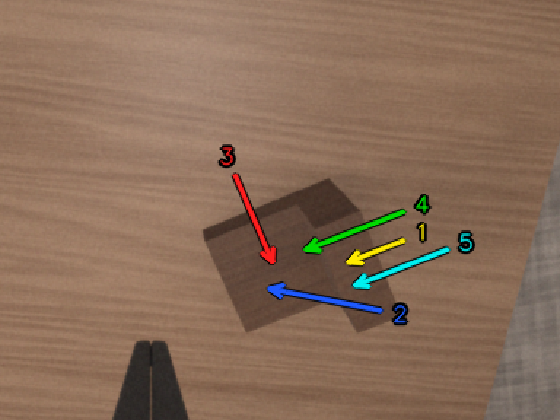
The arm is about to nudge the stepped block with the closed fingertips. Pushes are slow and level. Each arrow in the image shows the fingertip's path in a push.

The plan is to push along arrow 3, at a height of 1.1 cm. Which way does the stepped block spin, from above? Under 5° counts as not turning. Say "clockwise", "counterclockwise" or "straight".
counterclockwise
